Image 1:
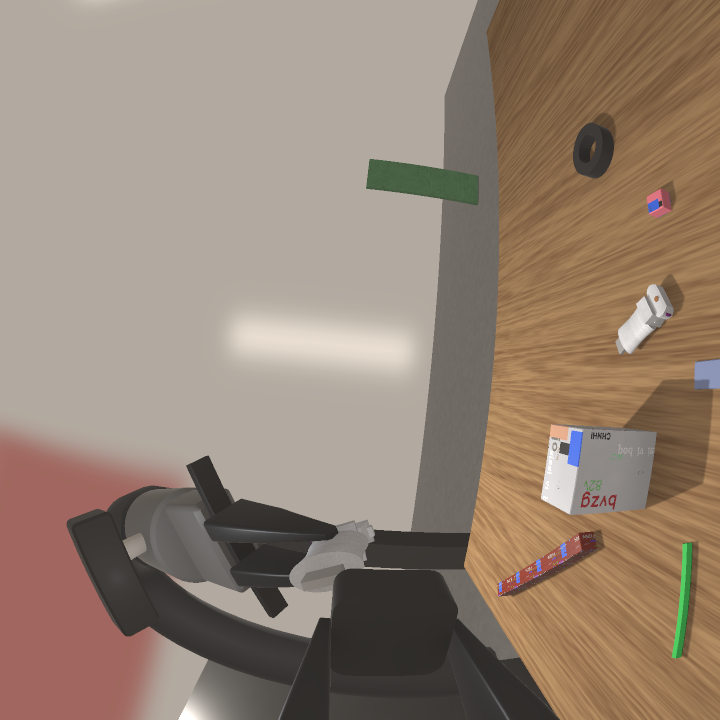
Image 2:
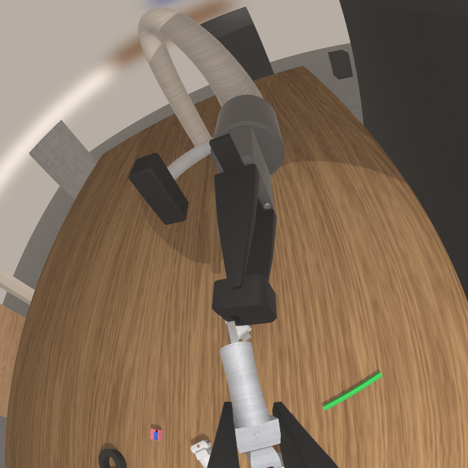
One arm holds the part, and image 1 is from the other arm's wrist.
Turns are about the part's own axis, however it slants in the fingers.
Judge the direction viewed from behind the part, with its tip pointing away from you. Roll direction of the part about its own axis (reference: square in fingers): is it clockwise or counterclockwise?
Counterclockwise
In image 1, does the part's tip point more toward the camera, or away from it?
Toward
